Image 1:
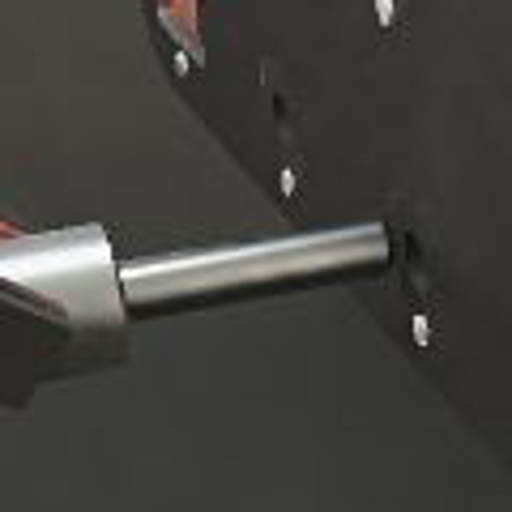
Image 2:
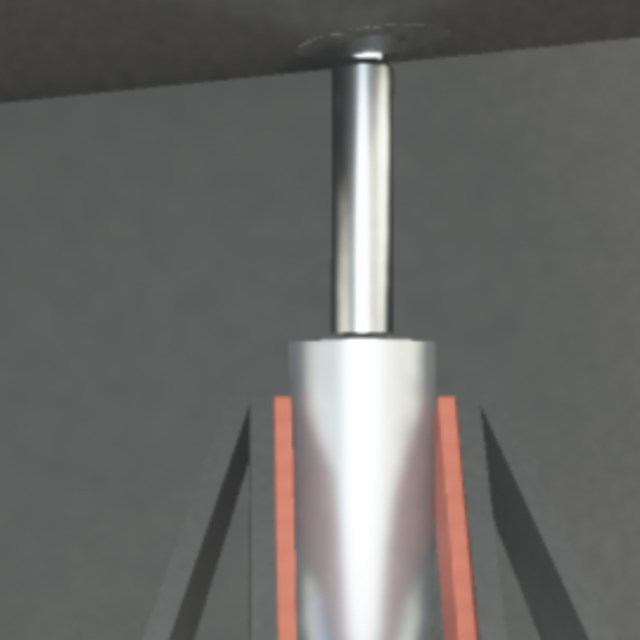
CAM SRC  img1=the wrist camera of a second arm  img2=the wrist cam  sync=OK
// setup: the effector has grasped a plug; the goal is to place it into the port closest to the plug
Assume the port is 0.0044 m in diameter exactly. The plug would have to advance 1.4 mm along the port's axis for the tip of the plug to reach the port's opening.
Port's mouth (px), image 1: [416, 261]
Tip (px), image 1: [390, 243]
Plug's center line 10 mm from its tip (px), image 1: [238, 271]
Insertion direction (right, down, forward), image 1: [0.88, -0.22, 0.43]
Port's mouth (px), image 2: [372, 41]
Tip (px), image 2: [362, 60]
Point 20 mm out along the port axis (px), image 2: [402, 349]
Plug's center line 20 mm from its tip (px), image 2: [362, 373]
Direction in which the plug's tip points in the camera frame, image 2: [0.00, -1.00, -0.03]
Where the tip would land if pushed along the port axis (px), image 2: [360, 38]
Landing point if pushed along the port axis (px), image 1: [410, 238]
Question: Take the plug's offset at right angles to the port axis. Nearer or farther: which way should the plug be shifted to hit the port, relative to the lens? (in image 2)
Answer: Farther
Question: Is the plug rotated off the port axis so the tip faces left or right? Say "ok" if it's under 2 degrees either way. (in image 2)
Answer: Right
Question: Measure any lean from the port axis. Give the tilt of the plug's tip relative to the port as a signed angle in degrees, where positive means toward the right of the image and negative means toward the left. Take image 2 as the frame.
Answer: +6°
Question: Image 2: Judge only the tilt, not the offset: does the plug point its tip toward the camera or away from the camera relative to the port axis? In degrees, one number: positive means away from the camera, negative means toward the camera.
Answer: 1
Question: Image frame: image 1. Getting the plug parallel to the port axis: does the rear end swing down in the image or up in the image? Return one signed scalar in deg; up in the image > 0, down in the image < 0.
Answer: -3
